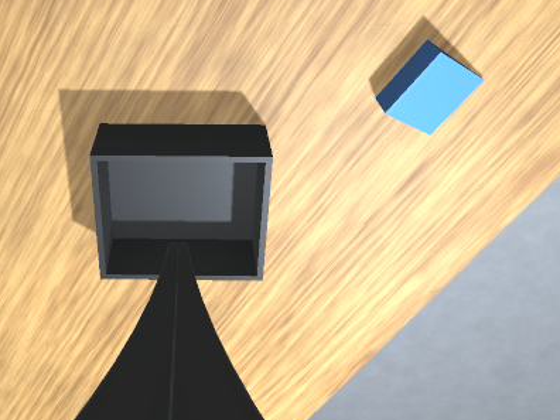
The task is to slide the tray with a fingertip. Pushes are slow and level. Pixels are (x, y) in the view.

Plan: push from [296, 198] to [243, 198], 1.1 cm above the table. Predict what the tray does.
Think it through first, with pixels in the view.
In the view, it goes mostly left.
The center of mass is at [182, 197].
The push's line passes through the center of mass.
Pushing left, through the center of mass, slides it with almost no turn.
Answer: It slides along with almost no turn.
